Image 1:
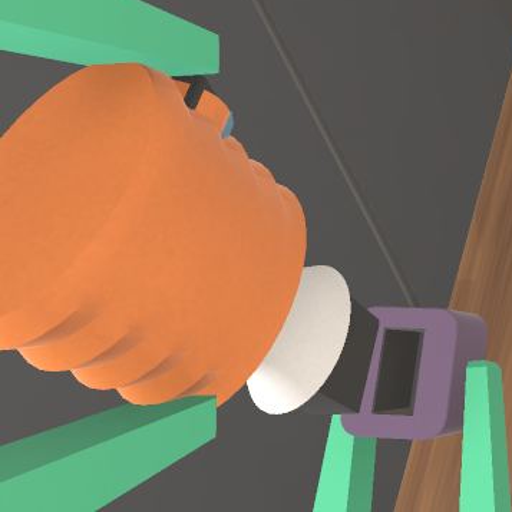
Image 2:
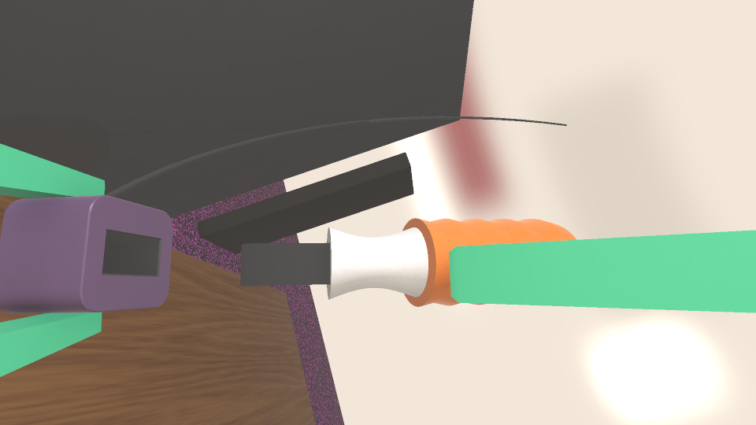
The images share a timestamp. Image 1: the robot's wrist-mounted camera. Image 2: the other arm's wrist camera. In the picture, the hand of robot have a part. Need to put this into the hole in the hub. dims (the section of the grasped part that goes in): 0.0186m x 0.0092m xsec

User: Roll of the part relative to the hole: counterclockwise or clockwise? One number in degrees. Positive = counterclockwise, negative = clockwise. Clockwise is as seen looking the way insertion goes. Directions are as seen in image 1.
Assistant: 4.1
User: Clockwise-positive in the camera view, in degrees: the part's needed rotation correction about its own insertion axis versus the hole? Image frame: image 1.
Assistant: 4.1°
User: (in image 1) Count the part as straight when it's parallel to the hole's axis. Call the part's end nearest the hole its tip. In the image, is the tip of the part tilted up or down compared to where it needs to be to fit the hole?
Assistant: down
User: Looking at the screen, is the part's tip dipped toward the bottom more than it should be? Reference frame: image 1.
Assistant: Yes
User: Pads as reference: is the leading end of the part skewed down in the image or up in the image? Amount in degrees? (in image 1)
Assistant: Down, 29.0 degrees
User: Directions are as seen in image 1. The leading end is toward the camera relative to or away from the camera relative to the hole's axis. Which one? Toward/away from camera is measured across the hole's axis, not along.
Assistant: Toward
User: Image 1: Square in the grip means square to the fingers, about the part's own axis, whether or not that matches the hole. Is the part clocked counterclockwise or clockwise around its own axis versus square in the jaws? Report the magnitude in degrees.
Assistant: Clockwise, 0.3 degrees
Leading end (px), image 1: (348, 367)
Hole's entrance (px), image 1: (398, 370)
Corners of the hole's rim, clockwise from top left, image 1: (385, 328), (423, 330), (411, 414), (372, 412)
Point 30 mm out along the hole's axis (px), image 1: (329, 372)
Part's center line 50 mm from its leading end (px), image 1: (193, 266)
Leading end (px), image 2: (246, 264)
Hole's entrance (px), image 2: (135, 254)
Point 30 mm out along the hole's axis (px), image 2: (251, 251)
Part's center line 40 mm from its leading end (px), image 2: (409, 261)
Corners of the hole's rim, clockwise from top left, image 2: (107, 230), (160, 239), (158, 275), (103, 273)
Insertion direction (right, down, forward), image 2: [-0.99, 0.04, 0.12]
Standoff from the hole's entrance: 28.4 mm
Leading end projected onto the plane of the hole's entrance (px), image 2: (137, 266)
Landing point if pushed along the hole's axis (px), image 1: (410, 366)
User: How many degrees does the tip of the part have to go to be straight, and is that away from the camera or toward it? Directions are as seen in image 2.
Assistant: 16.4°, away from the camera
